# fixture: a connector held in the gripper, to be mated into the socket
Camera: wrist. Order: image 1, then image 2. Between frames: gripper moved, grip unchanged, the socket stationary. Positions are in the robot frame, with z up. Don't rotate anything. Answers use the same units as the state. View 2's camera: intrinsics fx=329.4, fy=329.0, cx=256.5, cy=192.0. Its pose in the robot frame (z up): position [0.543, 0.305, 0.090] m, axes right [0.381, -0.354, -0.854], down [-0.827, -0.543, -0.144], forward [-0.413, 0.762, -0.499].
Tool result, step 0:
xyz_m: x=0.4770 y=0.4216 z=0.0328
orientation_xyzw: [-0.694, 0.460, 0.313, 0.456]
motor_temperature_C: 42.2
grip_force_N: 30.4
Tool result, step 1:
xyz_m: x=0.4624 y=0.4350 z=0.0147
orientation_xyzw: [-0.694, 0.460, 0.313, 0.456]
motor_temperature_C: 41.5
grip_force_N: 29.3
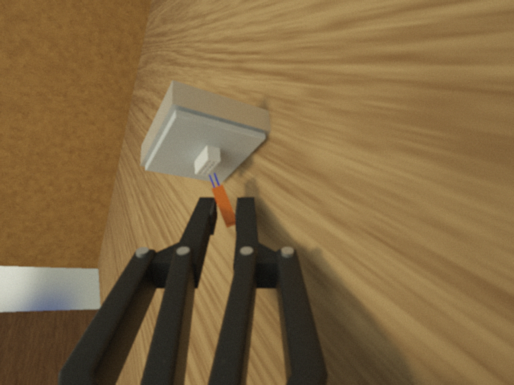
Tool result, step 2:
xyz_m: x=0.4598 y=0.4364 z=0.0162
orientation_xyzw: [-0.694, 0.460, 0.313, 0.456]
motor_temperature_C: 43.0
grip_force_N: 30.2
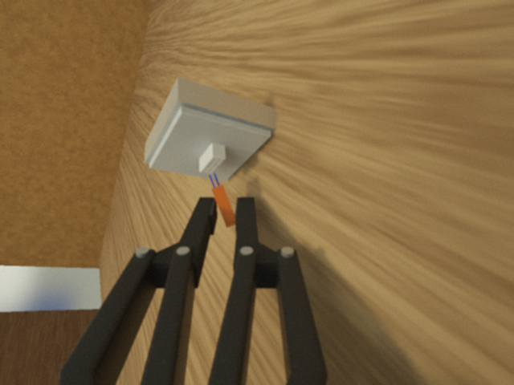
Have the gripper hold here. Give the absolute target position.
x=0.4598 y=0.4364 z=0.0162
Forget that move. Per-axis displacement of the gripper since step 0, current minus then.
x=-0.0172 y=0.0148 z=-0.0166
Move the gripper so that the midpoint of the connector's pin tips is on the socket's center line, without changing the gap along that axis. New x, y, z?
x=0.4597 y=0.4365 z=0.0162
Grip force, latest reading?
30.2 N
